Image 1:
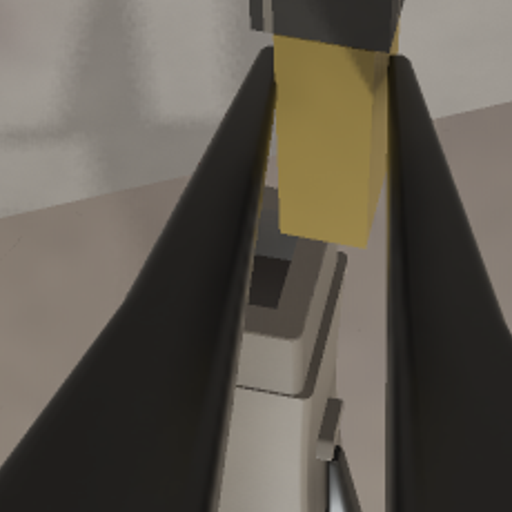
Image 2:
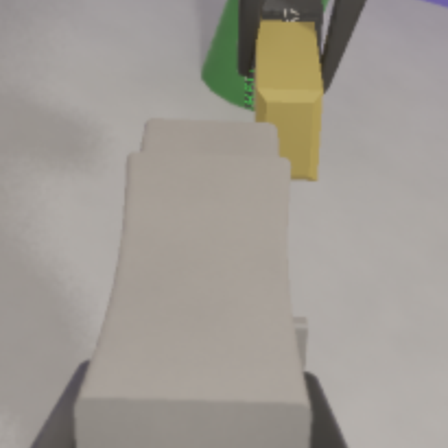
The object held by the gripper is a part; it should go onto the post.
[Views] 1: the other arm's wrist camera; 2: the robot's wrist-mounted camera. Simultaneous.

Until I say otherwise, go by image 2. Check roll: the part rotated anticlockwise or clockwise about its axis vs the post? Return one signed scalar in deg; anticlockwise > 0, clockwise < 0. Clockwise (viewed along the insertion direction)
-1

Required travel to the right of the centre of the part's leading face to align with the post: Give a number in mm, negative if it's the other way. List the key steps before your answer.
Leading end at (209, 197), post at (288, 139)
Gap along the axis ≈ 23.4 mm
Pushed straight on, it lands at (213, 147)
Its miss has a component of 75.1 px to the left
Scale that way ≈ 4.75 px/mm
Offset = 75.1 / 4.75 = 15.8 mm
=> +15.8

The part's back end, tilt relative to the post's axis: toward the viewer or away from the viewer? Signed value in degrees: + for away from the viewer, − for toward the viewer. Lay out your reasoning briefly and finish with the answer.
If it were straight, the part would be seen about 27° from end-on
It's seen about 25° from end-on
Its back end leans 27 - 25 = 2° toward the viewer, so its leading end points away from the viewer
=> -2

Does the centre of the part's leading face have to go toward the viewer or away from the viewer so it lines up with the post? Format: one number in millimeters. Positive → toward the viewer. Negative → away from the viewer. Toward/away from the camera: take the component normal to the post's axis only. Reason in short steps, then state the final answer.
Image 2: leading end at (209, 197), post at (288, 139)
Image 1: leading end at (253, 253), post at (337, 197)
Let g be the gap along the axis, d the offset away from image 2's camera, and s the offset to the right in image 2
s ≈ -15.8 mm
In image 2 it looks 10.1 mm out along the axis: 0.41 g + 0.91 d + 0.07 s = 10.1
In image 1 it looks 10.1 mm out along the axis: 0.62 g - 0.76 d + 0.18 s = 10.1
Solving: g = 23.2 mm, d = 1.9 mm
=> +1.9

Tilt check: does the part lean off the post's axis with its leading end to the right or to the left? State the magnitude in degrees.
0 deg

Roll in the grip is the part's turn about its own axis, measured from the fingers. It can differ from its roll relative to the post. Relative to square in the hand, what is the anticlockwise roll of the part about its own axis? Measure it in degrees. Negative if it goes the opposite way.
+2
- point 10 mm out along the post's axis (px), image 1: (336, 234)
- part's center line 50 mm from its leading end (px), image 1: (261, 401)
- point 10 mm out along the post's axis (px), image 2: (289, 160)
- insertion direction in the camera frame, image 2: [-0.02, -0.55, 0.83]
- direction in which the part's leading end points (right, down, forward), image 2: [-0.03, -0.53, 0.84]
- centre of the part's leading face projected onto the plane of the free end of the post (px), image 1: (248, 170)

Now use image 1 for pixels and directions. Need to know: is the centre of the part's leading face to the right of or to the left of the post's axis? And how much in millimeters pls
left, 14.6 mm

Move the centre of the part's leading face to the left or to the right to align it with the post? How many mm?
right, 14.6 mm
